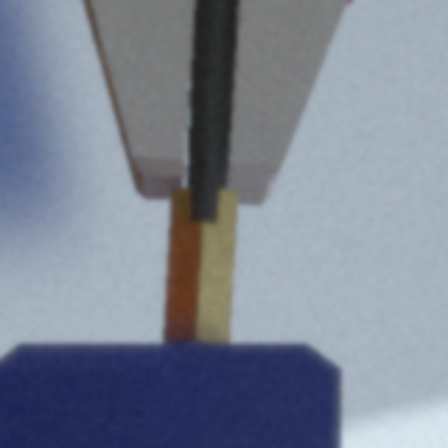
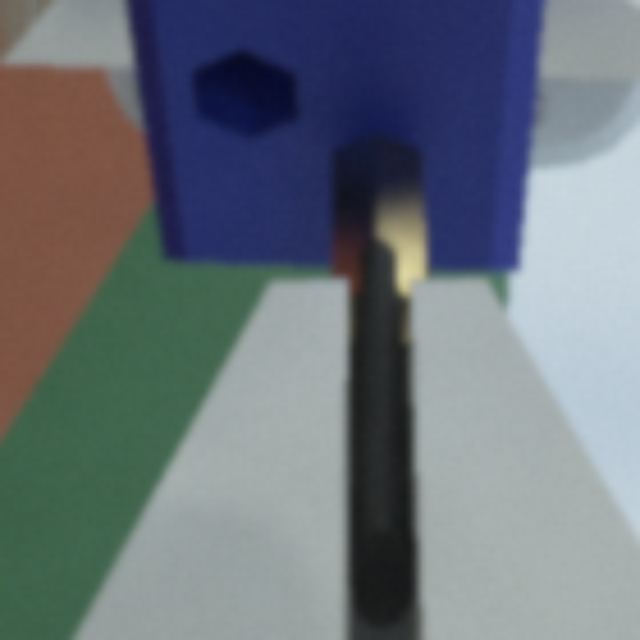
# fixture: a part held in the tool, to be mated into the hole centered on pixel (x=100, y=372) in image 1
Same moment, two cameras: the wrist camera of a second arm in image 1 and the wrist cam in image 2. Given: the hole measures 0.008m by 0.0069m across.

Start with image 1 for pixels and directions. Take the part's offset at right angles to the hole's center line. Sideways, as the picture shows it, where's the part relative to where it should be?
Too far right
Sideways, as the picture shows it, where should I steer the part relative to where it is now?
Further left
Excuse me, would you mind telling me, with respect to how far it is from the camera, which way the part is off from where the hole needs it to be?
Too near the camera
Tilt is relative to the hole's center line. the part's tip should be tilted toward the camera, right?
yes
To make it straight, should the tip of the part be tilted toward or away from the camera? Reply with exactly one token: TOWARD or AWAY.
TOWARD
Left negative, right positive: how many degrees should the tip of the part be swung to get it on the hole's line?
3°
